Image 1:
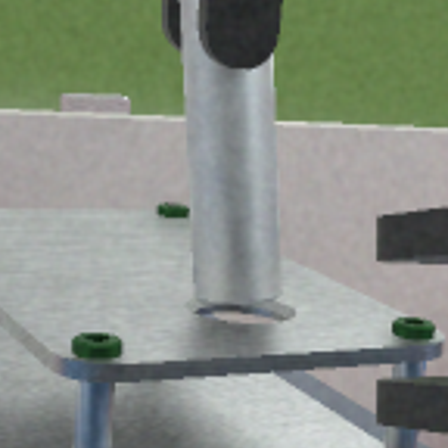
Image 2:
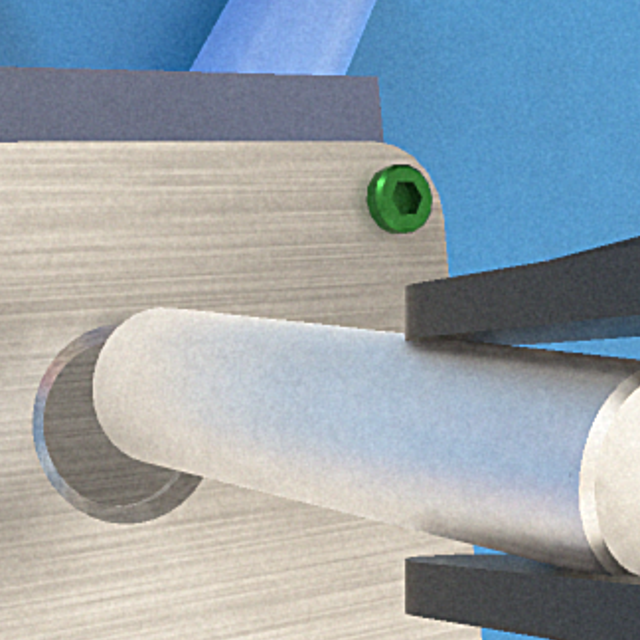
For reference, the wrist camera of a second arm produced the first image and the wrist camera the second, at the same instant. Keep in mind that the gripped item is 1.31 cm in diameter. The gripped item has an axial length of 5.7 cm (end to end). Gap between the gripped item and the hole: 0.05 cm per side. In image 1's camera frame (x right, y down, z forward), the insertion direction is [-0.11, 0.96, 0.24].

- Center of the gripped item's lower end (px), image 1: (238, 298)
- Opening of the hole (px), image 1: (241, 308)
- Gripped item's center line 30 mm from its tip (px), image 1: (229, 96)
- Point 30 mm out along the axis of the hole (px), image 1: (257, 112)
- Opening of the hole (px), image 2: (128, 423)
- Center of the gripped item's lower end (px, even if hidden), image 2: (159, 385)
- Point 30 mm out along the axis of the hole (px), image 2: (311, 418)
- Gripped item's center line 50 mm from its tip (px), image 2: (578, 460)
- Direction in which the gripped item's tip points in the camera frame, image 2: [-0.65, -0.12, 0.75]
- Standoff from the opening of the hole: 2 mm
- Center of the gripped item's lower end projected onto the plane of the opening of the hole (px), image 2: (146, 386)
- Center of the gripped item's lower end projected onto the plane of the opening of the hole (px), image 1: (237, 314)
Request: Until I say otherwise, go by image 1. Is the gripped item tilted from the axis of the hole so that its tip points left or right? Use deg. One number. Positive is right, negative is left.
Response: 7
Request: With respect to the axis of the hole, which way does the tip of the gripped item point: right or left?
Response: Right
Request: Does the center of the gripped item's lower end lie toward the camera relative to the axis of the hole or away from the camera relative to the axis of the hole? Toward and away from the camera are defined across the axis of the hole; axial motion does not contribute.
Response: Toward
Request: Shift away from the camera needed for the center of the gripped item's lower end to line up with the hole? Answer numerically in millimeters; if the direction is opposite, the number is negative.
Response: 4
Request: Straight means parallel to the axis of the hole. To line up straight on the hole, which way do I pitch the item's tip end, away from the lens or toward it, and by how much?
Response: Away from the lens, 5°
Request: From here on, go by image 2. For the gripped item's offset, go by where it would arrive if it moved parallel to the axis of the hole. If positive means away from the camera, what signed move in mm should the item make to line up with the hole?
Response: -2 mm
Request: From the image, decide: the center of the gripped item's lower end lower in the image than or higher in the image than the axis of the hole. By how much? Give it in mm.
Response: Higher, 3 mm
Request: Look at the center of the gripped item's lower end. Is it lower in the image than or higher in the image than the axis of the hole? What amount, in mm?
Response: Higher, 3 mm
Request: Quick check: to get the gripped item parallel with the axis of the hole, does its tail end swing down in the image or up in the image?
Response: Up
